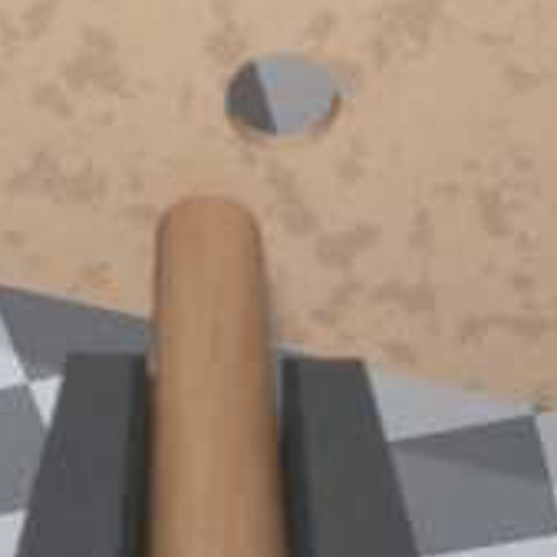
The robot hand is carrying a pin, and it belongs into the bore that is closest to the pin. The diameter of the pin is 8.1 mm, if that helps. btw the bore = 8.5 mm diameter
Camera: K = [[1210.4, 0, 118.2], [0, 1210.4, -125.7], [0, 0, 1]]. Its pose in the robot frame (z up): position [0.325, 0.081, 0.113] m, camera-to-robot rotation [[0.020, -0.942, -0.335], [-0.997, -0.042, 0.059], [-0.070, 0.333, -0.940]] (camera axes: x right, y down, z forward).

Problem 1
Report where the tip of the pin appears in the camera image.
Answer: (207, 238)

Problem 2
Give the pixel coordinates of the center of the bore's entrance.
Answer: (281, 103)

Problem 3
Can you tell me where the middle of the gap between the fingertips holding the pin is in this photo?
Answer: (215, 434)

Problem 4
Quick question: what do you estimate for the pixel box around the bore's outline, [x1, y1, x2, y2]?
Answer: [225, 52, 338, 151]

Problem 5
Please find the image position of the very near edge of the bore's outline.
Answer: (280, 52)

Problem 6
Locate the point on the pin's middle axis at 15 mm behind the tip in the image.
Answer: (211, 389)

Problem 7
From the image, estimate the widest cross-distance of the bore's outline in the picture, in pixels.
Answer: 114

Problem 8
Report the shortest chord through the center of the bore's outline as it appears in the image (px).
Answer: 99

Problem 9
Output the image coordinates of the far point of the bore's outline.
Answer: (283, 152)

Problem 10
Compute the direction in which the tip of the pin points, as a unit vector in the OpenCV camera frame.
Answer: [0.05, -0.38, 0.92]

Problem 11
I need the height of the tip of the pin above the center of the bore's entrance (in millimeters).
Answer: 1.6

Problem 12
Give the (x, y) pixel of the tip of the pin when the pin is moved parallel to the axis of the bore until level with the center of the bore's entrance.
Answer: (208, 225)

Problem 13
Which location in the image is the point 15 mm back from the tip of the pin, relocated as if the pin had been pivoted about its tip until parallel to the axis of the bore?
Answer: (207, 379)

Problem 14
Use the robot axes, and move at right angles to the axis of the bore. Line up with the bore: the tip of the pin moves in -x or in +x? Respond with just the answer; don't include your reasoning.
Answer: +x

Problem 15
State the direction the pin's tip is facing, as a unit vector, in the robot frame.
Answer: [0.05, 0.02, -1.00]

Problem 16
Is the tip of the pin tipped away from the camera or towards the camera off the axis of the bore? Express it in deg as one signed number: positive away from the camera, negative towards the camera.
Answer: -3

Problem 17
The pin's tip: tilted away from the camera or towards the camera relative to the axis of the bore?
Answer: towards

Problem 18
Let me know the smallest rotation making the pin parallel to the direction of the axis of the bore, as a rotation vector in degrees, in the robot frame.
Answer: [-1, 3, 0]

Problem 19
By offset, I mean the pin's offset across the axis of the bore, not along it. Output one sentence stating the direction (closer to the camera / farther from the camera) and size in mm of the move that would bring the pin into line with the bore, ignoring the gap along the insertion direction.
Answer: Move it 10.6 mm closer to the camera.

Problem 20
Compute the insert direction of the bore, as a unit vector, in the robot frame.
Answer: [0.00, 0.00, -1.00]
